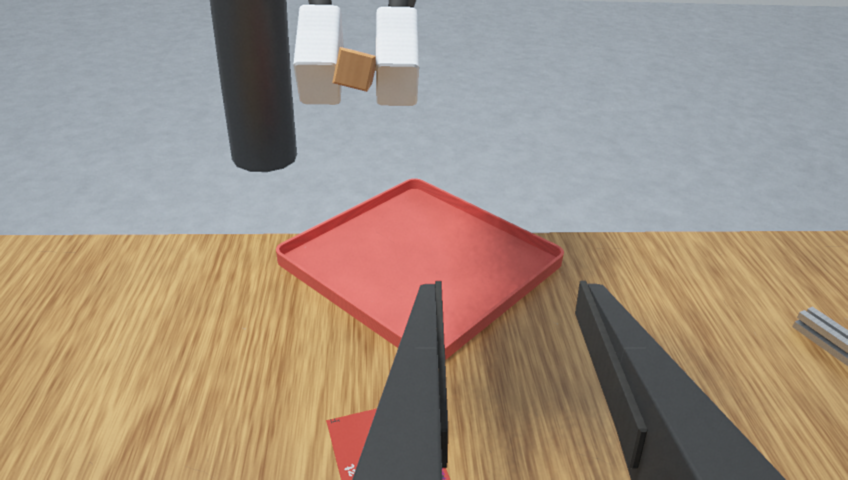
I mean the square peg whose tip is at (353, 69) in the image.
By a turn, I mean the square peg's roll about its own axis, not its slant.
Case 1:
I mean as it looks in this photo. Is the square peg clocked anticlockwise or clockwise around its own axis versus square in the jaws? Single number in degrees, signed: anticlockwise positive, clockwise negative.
-13

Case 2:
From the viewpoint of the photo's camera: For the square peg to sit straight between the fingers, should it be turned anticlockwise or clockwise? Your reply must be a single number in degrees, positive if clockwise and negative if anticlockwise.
-13

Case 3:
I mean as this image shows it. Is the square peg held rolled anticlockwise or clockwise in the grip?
Clockwise
